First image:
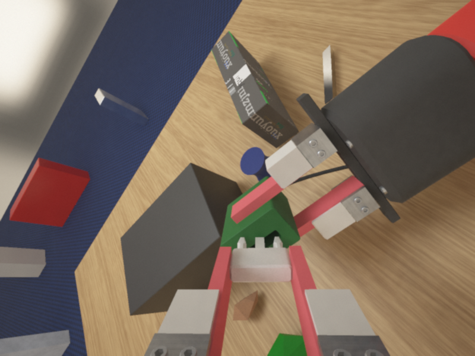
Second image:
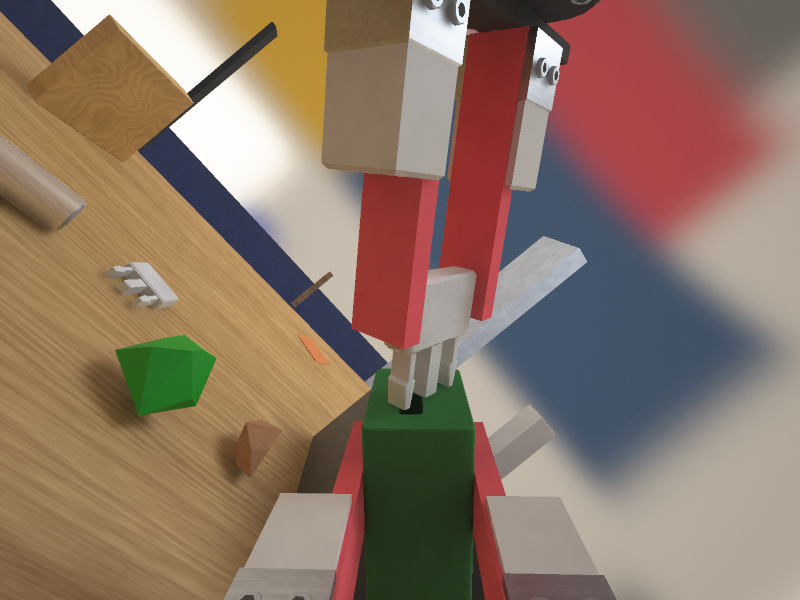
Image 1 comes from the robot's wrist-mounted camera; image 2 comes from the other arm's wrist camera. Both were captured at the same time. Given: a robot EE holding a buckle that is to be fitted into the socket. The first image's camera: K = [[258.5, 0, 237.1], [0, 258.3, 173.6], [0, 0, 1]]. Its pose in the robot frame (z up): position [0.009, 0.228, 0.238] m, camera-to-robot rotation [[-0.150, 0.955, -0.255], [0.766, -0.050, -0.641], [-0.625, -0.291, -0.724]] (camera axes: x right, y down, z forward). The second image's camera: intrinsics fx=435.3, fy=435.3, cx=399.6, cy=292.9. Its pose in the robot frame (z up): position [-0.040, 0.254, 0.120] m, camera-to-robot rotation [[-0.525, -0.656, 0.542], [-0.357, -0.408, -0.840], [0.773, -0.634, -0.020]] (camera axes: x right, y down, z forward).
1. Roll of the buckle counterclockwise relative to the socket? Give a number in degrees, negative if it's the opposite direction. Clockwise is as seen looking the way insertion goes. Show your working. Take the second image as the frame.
Across its leading end, its midline runs from [413, 388] to [430, 396]
Matched to the socket, that would run from [411, 391] to [432, 393]
So it's rolled about 37° clockwise
Final answer: -37
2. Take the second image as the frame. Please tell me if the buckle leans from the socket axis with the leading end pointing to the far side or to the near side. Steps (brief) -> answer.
If it were straight, the buckle would be seen about 67° from end-on
It's seen about 63° from end-on
Its tail end leans 67 - 63 = 4° to the near side, so its leading end points to the far side
Final answer: Far side
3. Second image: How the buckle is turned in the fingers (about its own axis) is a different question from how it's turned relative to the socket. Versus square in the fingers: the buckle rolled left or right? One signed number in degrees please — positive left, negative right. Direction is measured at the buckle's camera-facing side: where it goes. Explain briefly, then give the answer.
Across its leading end, its midline runs from [413, 388] to [430, 396]
Square in the fingers, that would run from [413, 388] to [430, 396]
So it's rolled about 0°
Final answer: 0
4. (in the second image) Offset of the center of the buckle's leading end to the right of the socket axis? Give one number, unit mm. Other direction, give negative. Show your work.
Leading end at [421, 392], socket at [410, 393]
Gap along the axis ≈ 0.7 mm
Pushed straight in, it lands at [421, 395]
Its miss has a component of 11.1 px right
Scale that way ≈ 3.49 px/mm
Offset = 11.1 / 3.49 = 3.2 mm
Final answer: 3.2
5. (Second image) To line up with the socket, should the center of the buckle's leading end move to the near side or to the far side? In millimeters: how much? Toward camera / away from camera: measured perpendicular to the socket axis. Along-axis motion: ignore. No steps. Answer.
Far side, 0.9 mm
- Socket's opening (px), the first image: [261, 245]
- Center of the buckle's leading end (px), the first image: [259, 241]
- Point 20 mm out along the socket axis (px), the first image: [263, 266]
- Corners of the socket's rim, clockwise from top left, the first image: [241, 253], [275, 229], [282, 237], [248, 260]
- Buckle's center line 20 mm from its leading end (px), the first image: [260, 258]
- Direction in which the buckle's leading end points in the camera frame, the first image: [0.07, -0.19, 0.98]
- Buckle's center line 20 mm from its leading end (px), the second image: [430, 326]
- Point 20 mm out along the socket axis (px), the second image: [410, 326]
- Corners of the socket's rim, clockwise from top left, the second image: [400, 376], [421, 376], [423, 414], [397, 414]
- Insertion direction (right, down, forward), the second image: [0.01, 0.98, 0.18]
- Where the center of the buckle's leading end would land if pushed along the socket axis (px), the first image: [259, 240]
